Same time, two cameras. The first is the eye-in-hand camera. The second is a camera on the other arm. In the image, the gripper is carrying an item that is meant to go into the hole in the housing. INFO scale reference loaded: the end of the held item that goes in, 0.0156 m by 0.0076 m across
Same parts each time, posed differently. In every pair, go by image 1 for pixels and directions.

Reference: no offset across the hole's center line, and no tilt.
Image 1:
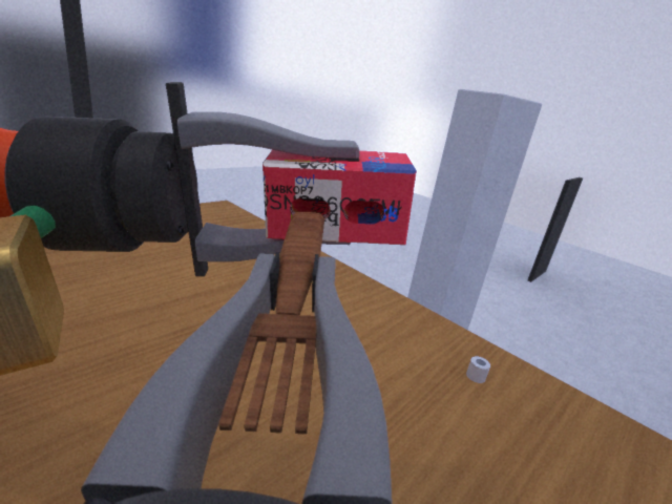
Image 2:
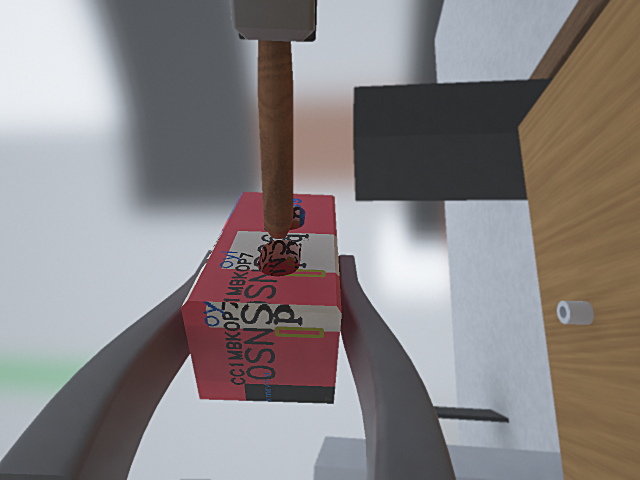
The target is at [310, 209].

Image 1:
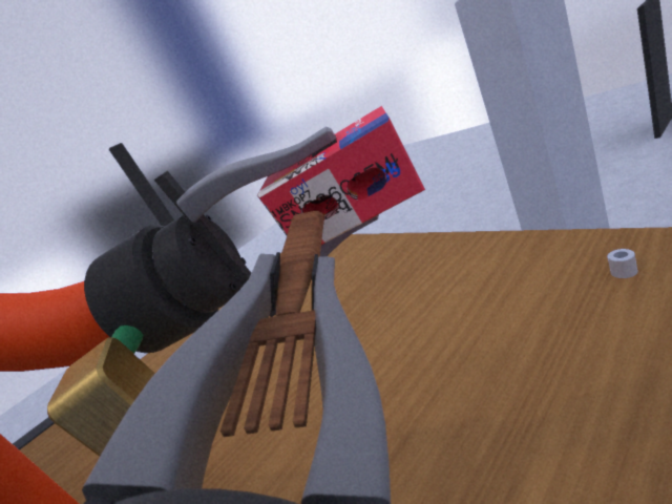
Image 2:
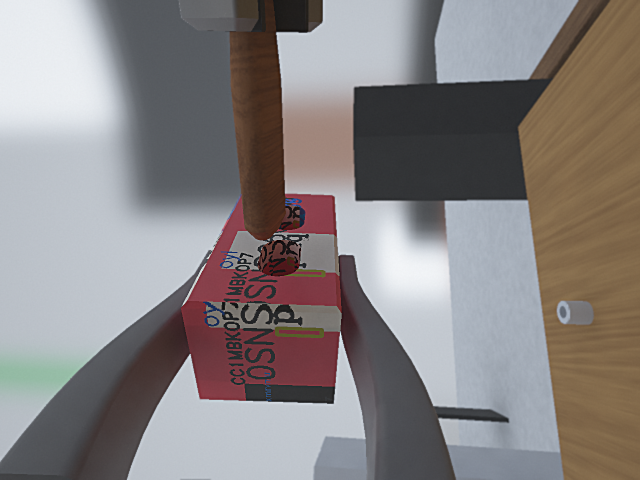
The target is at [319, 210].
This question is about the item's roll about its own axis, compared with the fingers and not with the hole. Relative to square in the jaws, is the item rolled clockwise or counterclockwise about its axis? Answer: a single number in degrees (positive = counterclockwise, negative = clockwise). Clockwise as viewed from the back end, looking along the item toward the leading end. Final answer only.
14.8
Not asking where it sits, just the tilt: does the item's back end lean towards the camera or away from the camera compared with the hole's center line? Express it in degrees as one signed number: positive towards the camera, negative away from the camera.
0.7
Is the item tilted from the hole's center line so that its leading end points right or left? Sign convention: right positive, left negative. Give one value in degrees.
0.7
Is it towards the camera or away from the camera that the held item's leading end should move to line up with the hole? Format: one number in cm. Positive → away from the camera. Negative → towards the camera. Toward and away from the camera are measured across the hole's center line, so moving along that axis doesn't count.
0.0
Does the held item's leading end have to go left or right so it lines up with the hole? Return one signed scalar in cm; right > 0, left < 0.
0.5
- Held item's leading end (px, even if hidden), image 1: [308, 216]

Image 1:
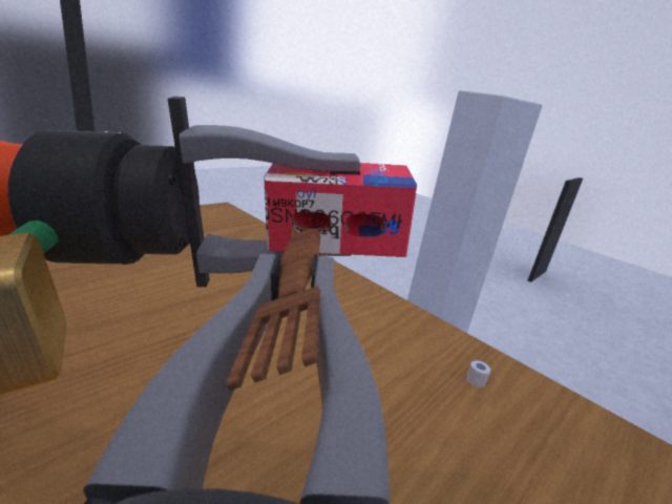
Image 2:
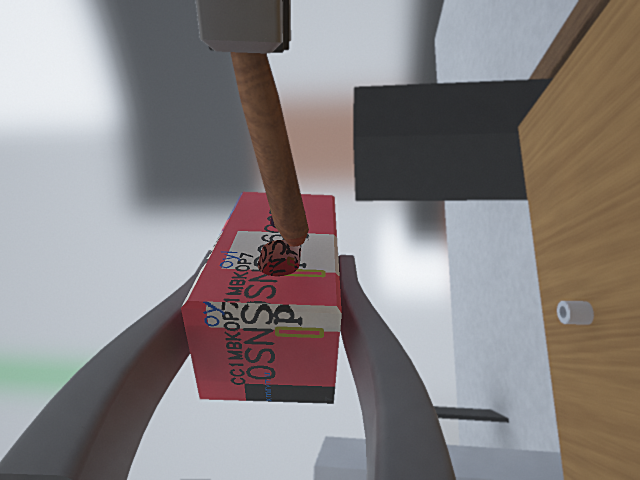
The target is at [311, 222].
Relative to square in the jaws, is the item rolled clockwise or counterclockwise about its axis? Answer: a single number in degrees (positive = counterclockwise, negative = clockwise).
22.0
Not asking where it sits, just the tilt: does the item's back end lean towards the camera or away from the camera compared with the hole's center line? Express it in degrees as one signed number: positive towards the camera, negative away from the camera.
12.7
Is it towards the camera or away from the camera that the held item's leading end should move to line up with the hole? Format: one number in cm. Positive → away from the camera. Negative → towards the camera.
-0.5
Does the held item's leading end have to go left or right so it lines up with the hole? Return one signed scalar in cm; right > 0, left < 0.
0.1
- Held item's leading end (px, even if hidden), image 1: [305, 237]

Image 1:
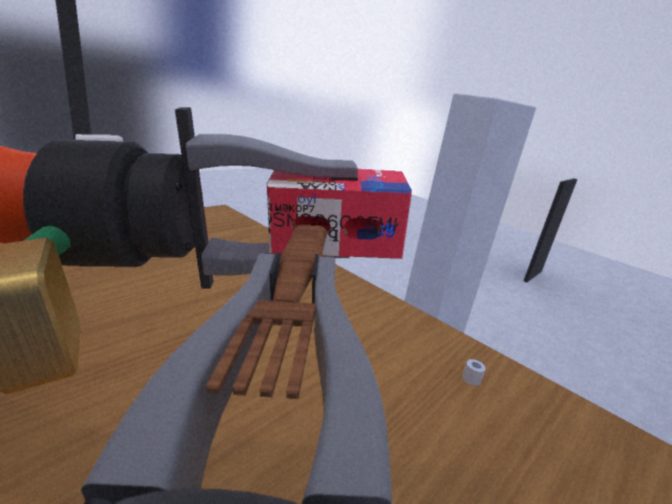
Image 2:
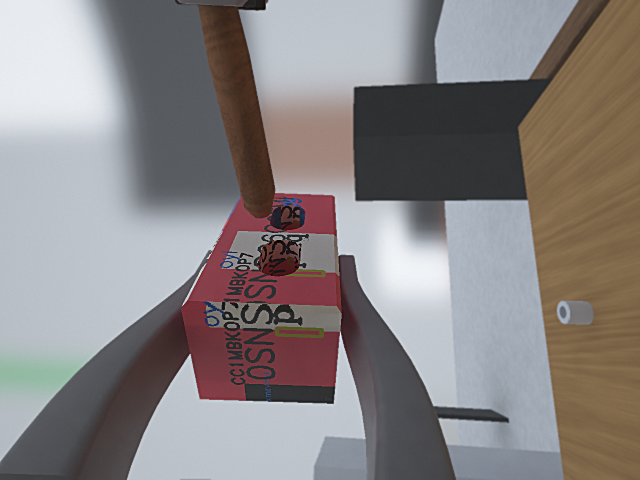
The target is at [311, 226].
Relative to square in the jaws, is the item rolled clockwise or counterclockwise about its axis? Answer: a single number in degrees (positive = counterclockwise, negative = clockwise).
-0.1
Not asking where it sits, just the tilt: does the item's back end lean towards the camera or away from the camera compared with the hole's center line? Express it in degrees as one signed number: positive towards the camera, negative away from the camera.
8.0
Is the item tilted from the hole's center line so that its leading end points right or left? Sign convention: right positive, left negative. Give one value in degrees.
3.2
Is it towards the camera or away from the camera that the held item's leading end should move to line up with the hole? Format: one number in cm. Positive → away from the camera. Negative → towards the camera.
0.5
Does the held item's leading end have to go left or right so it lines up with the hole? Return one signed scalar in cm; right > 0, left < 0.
0.0
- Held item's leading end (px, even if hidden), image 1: [311, 230]

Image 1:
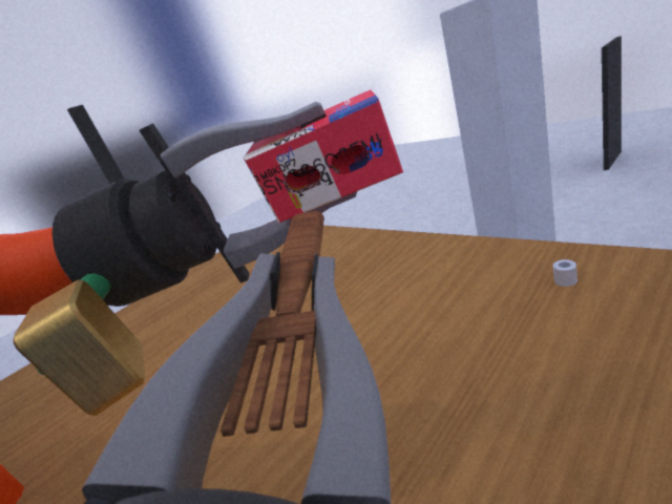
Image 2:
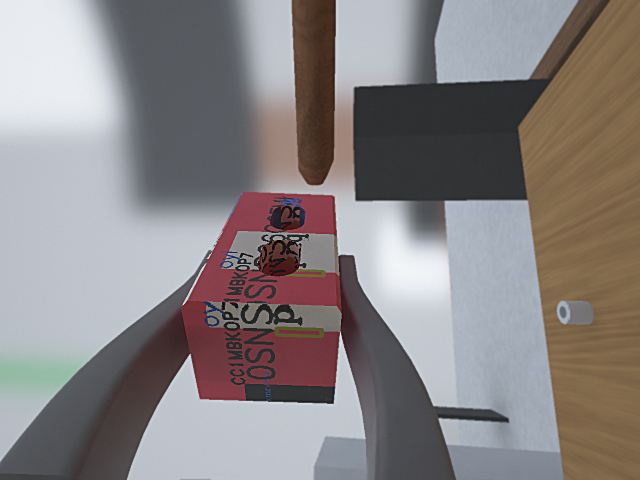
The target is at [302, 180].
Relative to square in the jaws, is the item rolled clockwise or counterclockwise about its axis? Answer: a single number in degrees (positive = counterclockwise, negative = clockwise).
13.8
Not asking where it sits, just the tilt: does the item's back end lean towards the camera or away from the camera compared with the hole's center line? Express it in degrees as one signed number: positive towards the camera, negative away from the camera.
1.1
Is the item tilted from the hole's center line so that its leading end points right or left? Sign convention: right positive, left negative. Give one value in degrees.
3.0
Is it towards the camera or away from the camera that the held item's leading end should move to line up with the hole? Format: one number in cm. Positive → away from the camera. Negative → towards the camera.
-0.9
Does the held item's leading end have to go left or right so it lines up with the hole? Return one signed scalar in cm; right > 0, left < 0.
-0.5
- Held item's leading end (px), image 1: [308, 216]

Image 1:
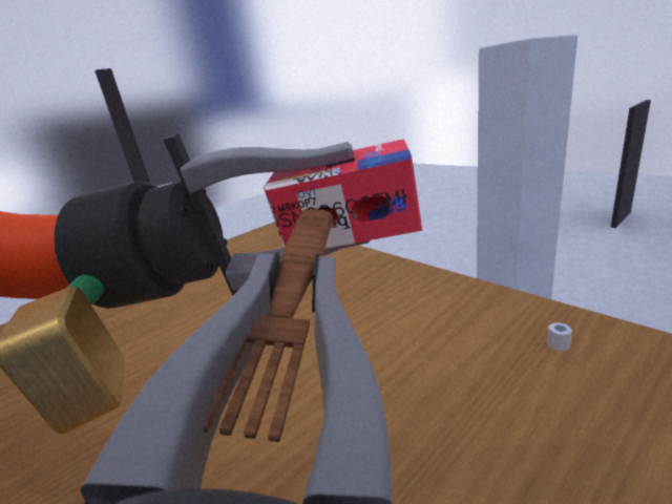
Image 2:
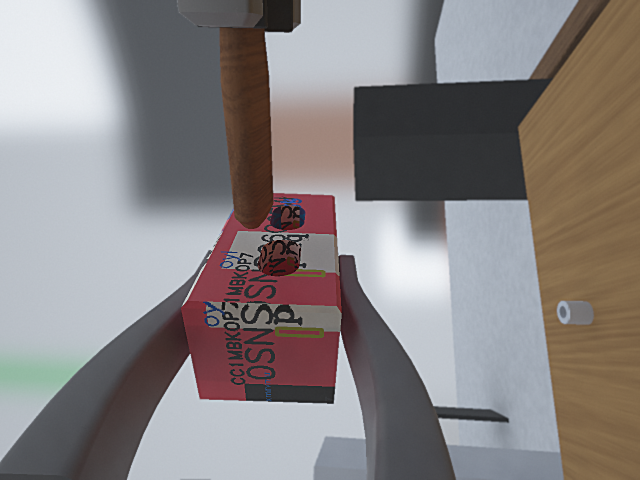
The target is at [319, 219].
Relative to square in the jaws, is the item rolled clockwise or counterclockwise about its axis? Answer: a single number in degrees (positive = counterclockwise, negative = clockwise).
0.1
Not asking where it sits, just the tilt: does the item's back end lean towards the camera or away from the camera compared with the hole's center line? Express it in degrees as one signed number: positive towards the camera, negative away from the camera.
-1.8
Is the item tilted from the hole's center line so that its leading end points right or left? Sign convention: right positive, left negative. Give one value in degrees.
2.7
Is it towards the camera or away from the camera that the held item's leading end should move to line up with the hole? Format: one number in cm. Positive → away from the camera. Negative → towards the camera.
0.7
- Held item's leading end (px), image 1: [317, 214]
